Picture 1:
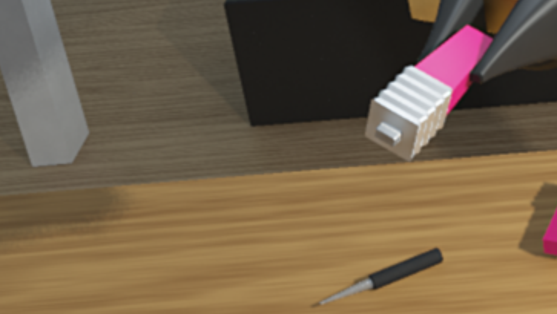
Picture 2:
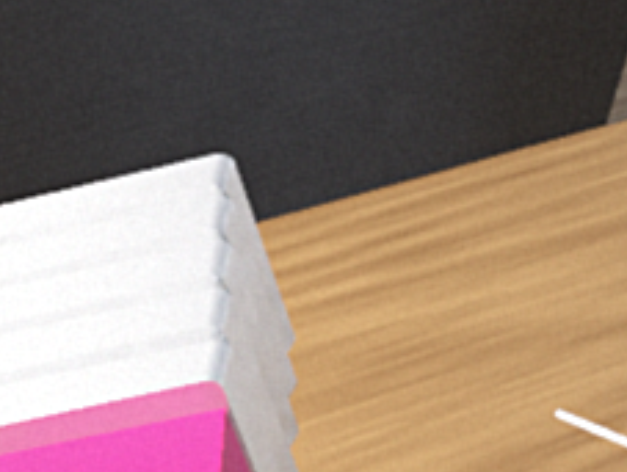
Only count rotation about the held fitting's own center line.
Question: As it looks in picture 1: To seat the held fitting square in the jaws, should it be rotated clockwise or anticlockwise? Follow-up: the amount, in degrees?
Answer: anticlockwise, 22.0 degrees
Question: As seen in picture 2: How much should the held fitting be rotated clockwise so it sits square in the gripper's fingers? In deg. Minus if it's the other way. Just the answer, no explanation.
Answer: 22.0
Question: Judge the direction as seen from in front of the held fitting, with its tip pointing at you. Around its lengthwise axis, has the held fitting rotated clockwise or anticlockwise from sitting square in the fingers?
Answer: clockwise
